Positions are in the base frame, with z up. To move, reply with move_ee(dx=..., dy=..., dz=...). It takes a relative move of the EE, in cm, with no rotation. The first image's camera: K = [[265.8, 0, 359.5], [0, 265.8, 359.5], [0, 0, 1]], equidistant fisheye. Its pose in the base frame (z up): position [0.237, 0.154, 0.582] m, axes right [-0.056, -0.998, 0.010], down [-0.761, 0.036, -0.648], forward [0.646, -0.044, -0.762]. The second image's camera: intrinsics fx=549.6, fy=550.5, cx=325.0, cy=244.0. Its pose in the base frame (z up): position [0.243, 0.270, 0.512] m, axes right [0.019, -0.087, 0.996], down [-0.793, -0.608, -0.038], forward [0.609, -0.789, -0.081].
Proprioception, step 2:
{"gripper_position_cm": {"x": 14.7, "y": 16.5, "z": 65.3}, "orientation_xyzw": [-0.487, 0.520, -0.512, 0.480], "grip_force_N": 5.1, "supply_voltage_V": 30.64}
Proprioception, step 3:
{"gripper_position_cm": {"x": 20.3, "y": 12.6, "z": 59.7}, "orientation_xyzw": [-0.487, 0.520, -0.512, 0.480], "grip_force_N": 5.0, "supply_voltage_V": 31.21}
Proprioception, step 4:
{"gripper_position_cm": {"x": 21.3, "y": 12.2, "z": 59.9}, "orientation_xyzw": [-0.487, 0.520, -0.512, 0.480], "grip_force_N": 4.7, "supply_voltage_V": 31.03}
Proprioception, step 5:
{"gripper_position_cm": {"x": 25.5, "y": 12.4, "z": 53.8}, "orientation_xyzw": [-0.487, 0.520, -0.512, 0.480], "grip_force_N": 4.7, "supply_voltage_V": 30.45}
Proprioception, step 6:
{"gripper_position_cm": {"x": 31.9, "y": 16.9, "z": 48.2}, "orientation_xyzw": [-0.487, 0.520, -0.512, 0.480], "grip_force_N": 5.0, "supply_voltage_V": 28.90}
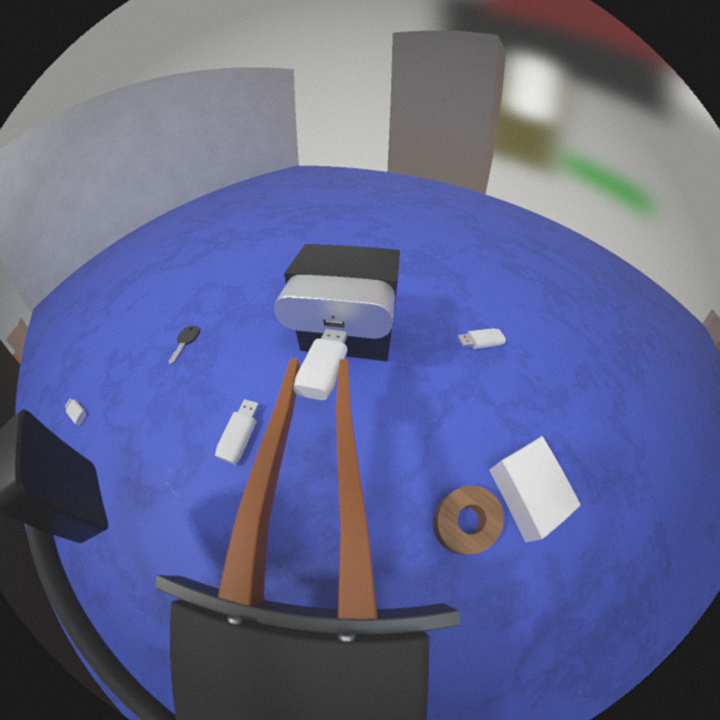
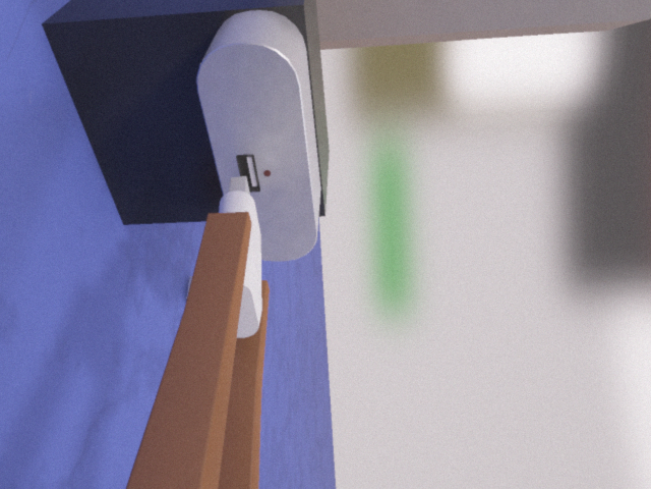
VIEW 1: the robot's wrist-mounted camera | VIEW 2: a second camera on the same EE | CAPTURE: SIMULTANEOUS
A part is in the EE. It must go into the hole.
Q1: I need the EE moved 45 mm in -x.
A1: move_ee(dx=-4.5, dy=0.0, dz=0.0)
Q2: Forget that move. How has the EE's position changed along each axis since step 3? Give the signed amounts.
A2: {"x": 11.6, "y": 4.3, "z": -11.5}
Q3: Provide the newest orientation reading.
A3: [-0.487, 0.520, -0.512, 0.480]
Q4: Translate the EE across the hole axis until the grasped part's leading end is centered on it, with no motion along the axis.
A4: move_ee(dx=0.1, dy=0.3, dz=0.1)
